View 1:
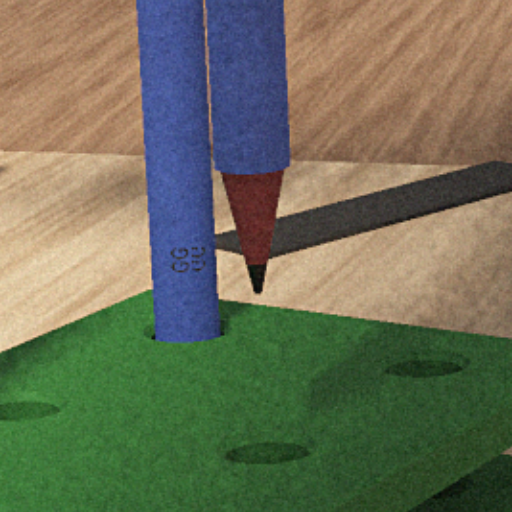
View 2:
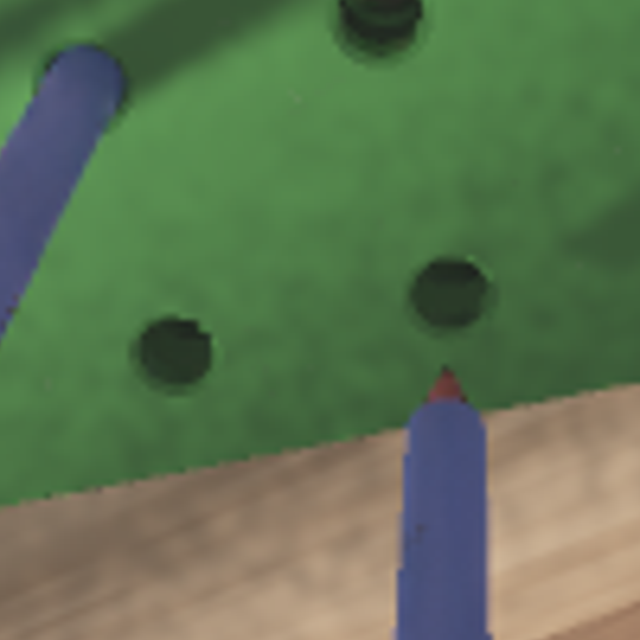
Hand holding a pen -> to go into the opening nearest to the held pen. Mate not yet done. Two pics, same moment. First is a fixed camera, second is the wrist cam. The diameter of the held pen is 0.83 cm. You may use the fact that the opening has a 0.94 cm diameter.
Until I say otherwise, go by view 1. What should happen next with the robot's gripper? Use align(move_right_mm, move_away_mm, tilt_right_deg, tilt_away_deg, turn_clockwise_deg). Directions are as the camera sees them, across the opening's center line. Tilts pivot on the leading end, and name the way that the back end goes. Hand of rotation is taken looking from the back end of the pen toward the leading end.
align(0.2, 0.2, 0, 0, 0)
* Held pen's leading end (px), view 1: (258, 293)
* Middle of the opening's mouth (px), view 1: (266, 447)
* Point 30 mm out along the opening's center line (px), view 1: (254, 182)
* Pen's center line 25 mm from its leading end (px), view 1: (247, 66)
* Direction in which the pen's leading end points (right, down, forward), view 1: [0.04, 0.96, 0.26]
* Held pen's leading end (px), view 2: (447, 369)
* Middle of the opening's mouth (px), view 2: (450, 298)
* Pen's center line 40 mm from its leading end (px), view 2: (443, 579)
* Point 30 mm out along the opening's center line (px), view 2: (448, 425)
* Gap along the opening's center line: 17.7 mm
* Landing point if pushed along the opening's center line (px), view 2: (448, 298)
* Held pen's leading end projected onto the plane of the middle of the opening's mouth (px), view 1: (265, 447)
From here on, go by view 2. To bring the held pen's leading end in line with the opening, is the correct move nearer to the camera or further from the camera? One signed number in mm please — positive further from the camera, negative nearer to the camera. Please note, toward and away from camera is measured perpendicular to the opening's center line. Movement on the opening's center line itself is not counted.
0.0
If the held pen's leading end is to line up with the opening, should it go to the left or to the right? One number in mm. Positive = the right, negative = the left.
0.3
